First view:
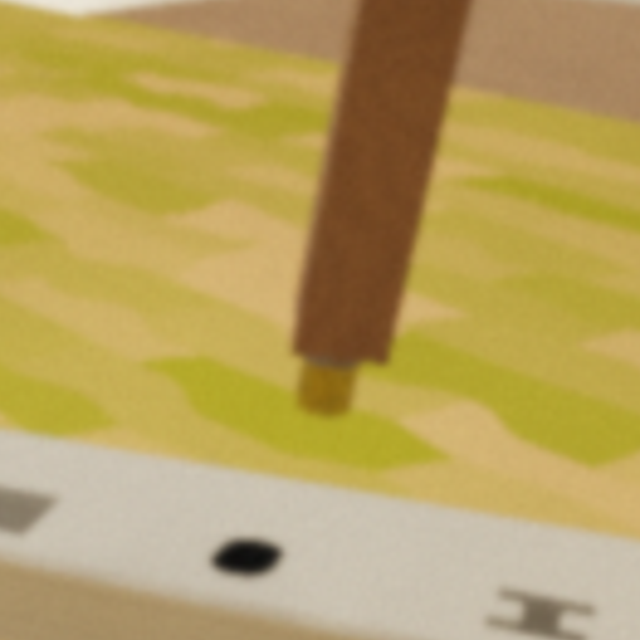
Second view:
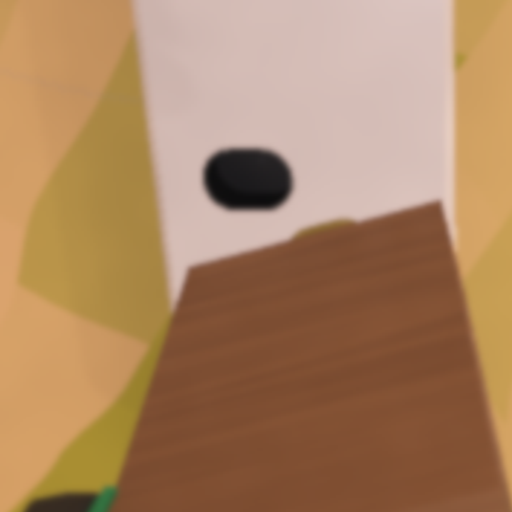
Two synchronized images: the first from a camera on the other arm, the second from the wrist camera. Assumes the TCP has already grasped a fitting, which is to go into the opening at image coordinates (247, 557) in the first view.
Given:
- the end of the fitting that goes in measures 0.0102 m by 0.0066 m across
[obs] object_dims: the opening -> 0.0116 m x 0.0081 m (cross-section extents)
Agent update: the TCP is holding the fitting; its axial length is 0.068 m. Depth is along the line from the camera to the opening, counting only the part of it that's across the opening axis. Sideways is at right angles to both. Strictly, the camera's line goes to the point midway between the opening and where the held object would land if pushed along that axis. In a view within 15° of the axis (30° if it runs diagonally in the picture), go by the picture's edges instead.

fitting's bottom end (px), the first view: [321, 404]
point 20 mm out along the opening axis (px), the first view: [267, 403]
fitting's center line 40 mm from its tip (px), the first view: [396, 52]
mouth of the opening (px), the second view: [247, 180]
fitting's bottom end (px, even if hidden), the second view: [329, 248]
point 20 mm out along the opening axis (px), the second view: [218, 226]
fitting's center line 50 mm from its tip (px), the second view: [320, 466]
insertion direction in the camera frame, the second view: [0.00, -0.49, 0.87]
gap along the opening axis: 16 mm
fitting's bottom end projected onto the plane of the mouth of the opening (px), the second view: [342, 209]
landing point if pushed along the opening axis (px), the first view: [303, 525]
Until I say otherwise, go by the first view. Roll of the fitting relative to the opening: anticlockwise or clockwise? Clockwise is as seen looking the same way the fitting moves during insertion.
anticlockwise
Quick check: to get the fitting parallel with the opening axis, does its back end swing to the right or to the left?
left
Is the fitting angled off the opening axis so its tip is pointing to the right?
no
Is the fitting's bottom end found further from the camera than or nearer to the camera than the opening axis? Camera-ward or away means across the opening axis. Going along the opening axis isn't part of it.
further
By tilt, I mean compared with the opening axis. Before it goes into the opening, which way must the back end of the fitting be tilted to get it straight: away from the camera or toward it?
The back end must be tilted 4° toward the camera.
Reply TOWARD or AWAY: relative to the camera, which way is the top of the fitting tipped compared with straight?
AWAY
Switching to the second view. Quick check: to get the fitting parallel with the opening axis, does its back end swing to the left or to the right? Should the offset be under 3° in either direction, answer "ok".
left
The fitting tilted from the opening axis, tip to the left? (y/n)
yes
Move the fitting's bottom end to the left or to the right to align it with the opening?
left
